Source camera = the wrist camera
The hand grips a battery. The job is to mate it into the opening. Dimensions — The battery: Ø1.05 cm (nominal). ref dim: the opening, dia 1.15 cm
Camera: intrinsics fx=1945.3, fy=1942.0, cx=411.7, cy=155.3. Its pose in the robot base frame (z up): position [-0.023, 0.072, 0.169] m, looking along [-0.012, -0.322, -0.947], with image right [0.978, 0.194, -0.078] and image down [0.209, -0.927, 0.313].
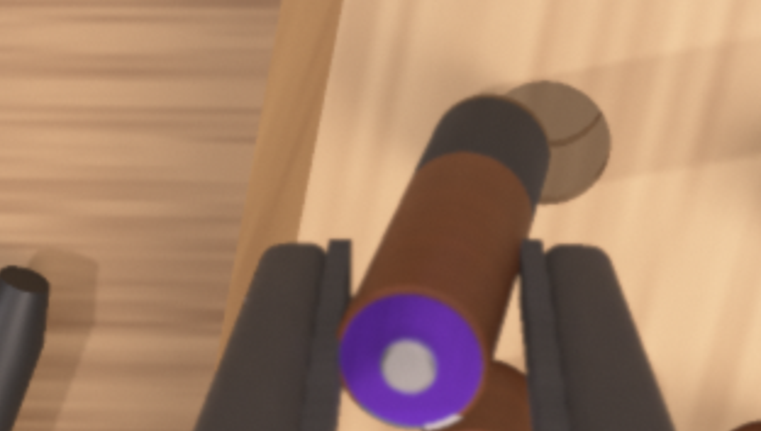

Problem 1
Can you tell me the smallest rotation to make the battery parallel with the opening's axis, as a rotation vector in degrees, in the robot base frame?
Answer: [-2, 4, 0]
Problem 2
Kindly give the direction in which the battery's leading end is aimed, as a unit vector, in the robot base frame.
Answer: [0.08, 0.03, -1.00]
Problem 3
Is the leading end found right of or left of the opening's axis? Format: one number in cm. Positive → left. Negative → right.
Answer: 0.5
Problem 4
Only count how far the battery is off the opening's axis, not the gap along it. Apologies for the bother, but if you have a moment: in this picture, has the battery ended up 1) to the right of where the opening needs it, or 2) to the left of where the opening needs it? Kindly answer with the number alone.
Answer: 2
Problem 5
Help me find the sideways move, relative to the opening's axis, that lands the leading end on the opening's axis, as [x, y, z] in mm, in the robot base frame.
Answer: [4.5, 1.1, 0.0]
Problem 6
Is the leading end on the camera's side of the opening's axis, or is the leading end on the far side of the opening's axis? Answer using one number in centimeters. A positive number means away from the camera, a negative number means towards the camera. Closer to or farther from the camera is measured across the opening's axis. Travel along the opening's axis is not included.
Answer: 0.0
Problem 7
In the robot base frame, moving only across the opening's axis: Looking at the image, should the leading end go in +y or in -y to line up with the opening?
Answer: +y
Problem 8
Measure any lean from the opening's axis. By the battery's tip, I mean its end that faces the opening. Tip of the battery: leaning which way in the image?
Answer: Right
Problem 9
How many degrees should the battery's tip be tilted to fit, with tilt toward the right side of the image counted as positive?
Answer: -5°
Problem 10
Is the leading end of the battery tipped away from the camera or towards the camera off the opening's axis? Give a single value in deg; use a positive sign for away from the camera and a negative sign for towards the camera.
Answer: -1
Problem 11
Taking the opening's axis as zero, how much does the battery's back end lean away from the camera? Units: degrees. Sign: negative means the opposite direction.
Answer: 1
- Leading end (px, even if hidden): (491, 149)
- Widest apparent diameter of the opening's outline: 131 px
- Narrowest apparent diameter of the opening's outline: 124 px
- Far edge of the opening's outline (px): (539, 204)
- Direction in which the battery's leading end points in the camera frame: [0.16, -0.32, 0.93]
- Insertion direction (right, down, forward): [0.08, -0.31, 0.95]
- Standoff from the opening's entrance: 0.2 cm
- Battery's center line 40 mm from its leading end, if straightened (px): (467, 333)
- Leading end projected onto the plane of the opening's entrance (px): (491, 144)
